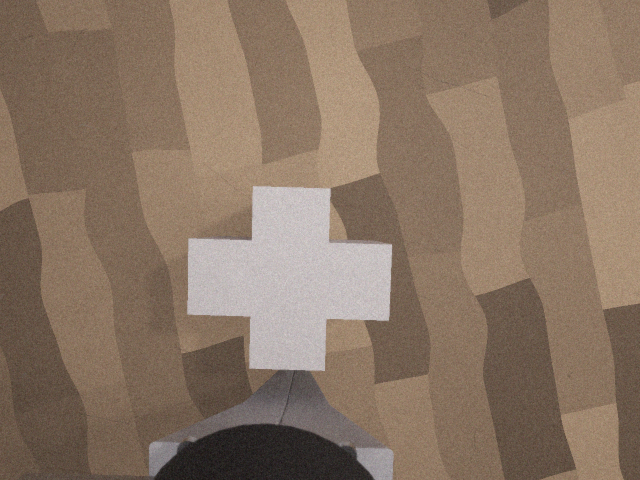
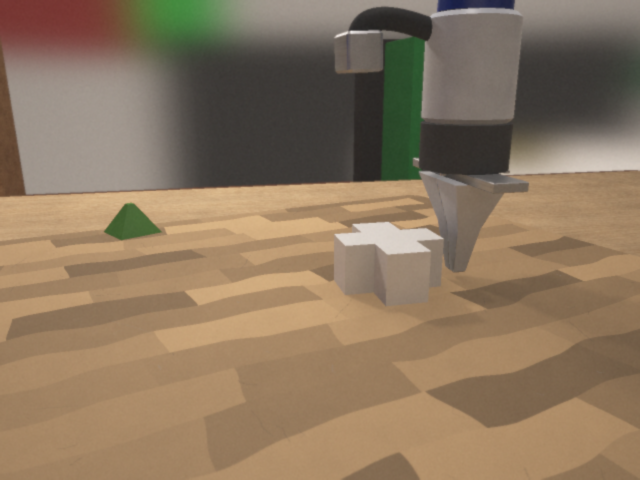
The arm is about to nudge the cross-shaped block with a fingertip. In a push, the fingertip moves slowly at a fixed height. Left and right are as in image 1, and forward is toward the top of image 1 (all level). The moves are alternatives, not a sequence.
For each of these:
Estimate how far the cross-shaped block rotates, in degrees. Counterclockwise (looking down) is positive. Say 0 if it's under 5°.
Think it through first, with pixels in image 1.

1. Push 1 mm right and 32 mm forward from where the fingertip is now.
Center of mass: (293, 272)
Path: (294, 376) to (296, 311)
Looking along the push, its line passes 1 mm right of the center of mass.
That leaves almost no lever to turn it.
Answer: 0

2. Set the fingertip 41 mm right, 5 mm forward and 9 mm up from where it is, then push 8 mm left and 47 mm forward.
Center of mass: (293, 272)
Path: (385, 375) to (368, 270)
Looking along the push, its line passes 32 mm right of the center of mass.
Pushing on the right turns it counterclockwise.
Answer: 26

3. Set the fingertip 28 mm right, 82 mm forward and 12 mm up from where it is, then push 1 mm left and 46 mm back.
Center of mass: (293, 272)
Path: (358, 200) to (354, 308)
Looking along the push, its line passes 27 mm left of the center of mass.
Pushing on the left turns it clockwise.
Answer: -36
